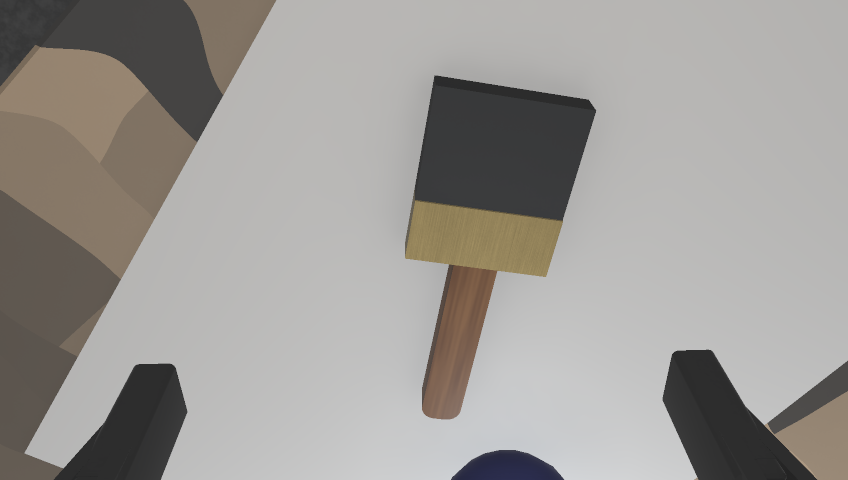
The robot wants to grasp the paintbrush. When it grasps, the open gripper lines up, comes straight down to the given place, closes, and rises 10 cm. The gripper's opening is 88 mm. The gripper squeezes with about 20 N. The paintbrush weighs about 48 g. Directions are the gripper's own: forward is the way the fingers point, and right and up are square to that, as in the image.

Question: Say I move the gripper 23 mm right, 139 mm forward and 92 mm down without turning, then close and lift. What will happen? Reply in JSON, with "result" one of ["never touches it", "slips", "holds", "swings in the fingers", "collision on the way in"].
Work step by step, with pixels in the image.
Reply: Open fingertips: (375, 322) and (579, 316)
Their height above the table: 8 mm
Way in: clear.
The fingers overlap it by 4 mm from their tips.
Width at the pads: 18 mm
Once gripped, the pads press on it about 5° from head-on.
Weight: about 48 g
Center of mass: (479, 239), 39 mm horizontally from the middle of where it's gripped
The pads can hold that.
Answer: {"result": "holds"}

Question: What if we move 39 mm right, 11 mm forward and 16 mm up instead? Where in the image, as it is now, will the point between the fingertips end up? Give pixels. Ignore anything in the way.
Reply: (635, 266)

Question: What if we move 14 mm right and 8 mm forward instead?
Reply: (495, 351)

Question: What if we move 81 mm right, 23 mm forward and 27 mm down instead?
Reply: (773, 391)

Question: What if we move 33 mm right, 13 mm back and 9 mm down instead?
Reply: (616, 470)

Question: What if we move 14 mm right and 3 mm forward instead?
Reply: (499, 369)

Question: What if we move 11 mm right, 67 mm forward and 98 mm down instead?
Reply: (457, 462)

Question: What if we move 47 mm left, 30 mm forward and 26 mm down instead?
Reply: (230, 385)
